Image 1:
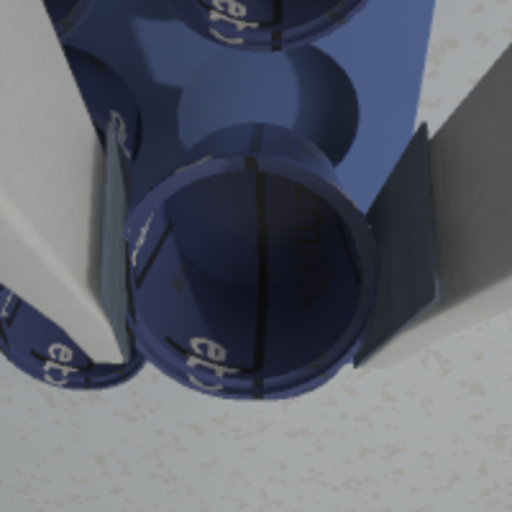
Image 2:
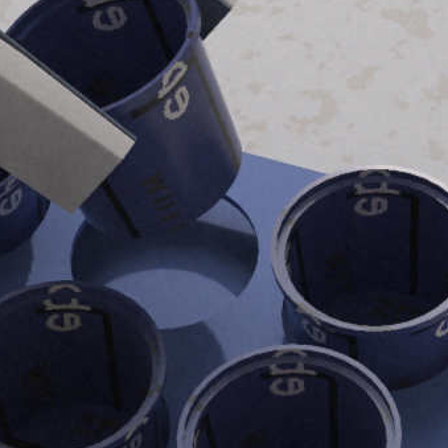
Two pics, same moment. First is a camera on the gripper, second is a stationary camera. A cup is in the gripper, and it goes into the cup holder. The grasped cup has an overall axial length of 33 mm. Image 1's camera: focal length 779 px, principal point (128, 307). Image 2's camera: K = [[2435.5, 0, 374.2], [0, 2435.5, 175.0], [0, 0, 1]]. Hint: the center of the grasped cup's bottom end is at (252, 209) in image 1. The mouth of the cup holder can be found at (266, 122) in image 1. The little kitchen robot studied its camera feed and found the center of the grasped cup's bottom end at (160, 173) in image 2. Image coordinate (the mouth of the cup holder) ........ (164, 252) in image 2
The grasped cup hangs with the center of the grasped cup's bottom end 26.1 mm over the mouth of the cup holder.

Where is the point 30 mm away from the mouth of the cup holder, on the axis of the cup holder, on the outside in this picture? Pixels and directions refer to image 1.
(261, 211)
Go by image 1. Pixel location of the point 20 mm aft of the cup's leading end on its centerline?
(247, 252)
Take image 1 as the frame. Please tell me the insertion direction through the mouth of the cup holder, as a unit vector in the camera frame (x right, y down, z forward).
[0.16, -0.68, 0.72]
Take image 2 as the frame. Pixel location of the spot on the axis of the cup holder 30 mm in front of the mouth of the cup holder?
(149, 150)
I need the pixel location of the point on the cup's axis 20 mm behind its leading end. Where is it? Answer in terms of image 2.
(120, 96)
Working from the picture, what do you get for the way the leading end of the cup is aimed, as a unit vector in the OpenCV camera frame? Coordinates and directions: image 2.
[0.29, 0.68, 0.67]
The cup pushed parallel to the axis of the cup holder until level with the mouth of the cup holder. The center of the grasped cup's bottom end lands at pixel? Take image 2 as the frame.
(172, 262)
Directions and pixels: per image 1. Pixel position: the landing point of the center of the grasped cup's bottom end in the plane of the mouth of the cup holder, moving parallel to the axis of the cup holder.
(257, 133)
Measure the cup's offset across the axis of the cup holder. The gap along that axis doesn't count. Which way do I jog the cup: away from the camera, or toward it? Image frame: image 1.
toward
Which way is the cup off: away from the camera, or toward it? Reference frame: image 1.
away
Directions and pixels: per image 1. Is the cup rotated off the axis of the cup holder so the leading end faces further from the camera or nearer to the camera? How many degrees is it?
17 degrees further
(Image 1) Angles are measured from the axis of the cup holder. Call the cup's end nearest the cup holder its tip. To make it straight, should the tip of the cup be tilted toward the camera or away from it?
The tip should be tilted 17° toward the camera.
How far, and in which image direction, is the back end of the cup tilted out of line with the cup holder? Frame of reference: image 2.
15° to the left
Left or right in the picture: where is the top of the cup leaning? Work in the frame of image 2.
Left
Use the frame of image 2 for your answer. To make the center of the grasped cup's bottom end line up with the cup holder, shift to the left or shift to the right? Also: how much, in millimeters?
1.3 mm left
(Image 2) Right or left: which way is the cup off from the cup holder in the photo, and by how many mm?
Right, 1.3 mm
